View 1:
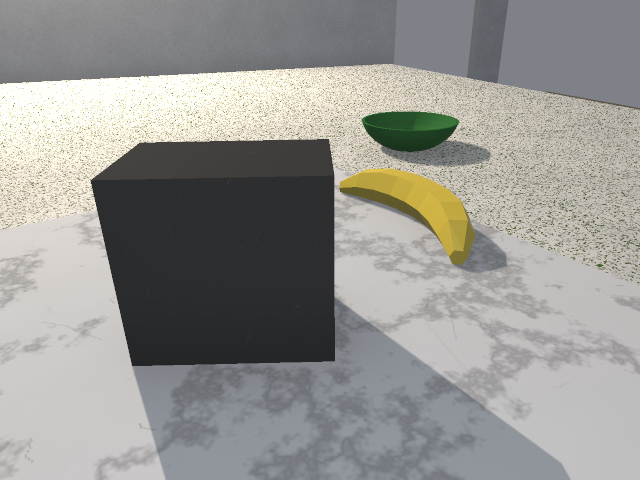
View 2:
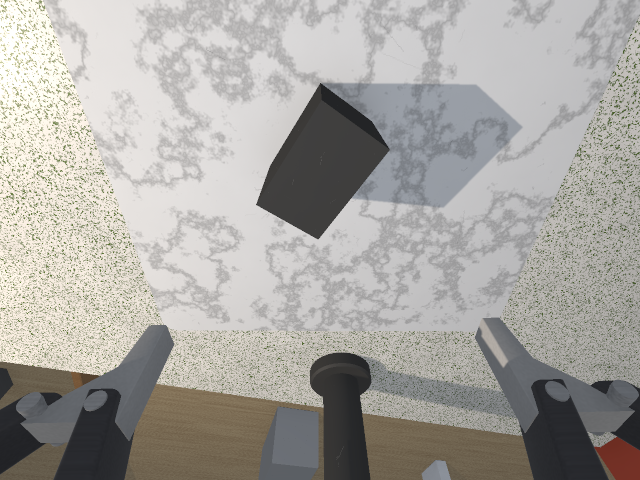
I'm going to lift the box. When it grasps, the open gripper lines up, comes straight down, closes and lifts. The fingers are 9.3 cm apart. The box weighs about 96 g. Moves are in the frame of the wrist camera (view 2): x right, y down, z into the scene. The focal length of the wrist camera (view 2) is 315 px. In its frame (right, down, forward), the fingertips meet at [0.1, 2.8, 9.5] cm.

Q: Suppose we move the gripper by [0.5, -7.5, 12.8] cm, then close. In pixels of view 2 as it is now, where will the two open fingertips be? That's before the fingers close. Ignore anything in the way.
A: [263, 174] and [395, 171]

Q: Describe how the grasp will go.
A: It's held firmly, and lifts cleanly.

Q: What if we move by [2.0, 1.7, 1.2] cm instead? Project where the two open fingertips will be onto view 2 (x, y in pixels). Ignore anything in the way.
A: [247, 372] and [520, 367]

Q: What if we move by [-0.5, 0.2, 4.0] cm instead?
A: [202, 312] and [420, 307]
